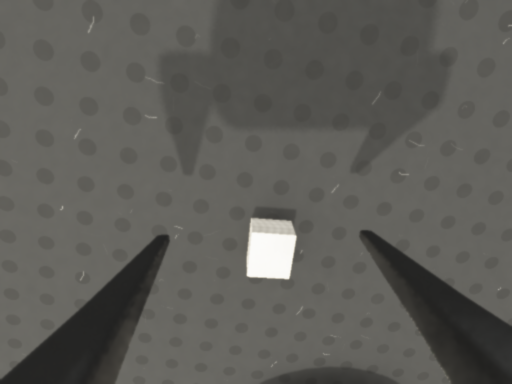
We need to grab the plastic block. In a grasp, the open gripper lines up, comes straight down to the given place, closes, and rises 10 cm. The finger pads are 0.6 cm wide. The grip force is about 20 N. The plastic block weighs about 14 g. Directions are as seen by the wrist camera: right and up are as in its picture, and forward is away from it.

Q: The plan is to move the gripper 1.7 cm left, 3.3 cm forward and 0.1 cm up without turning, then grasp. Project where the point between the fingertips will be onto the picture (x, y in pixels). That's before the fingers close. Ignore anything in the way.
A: (235, 227)

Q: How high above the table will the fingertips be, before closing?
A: 1.3 cm

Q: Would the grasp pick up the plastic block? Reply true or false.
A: false
